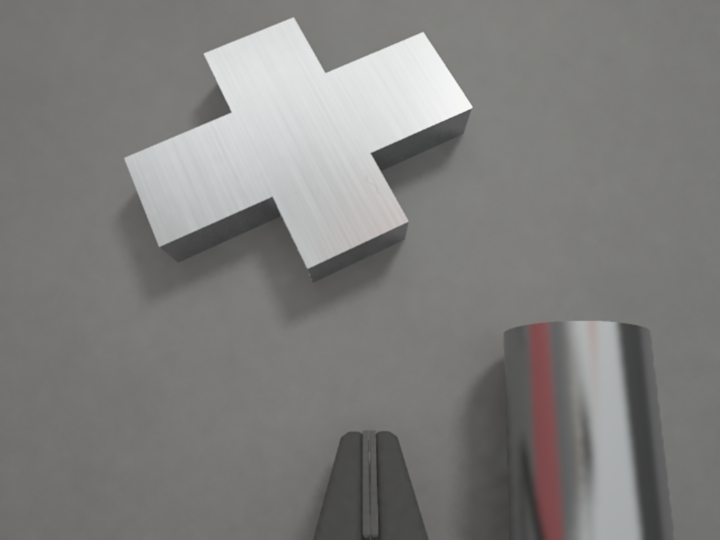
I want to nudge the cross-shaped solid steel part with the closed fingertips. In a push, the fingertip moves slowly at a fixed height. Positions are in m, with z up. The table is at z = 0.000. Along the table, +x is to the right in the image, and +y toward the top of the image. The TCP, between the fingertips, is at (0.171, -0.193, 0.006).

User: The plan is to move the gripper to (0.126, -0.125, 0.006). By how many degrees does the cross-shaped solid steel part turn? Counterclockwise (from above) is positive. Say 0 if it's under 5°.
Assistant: -17

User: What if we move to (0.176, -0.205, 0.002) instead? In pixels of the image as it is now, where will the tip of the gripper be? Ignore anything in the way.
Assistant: (391, 489)

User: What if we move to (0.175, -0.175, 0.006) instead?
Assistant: (387, 362)
